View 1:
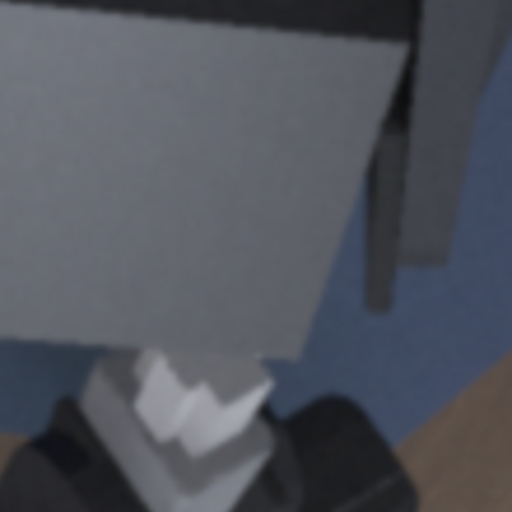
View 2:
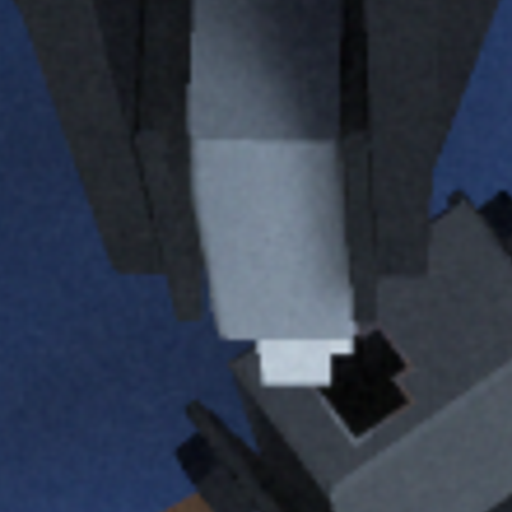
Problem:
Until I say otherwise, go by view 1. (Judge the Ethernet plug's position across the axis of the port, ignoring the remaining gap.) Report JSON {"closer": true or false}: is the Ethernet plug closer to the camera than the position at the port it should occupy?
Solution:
{"closer": false}

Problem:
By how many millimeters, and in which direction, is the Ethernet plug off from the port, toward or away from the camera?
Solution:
1.6 mm away from the camera

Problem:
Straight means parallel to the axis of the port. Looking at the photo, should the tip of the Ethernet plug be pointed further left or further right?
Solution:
It should be pointed further left.

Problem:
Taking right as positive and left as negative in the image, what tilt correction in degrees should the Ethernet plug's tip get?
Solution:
-6.2°

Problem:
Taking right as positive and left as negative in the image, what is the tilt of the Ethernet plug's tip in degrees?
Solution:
6.2°

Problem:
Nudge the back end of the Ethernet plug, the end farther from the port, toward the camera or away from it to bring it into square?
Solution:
Toward the camera

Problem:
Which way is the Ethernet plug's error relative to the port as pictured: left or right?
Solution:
Right
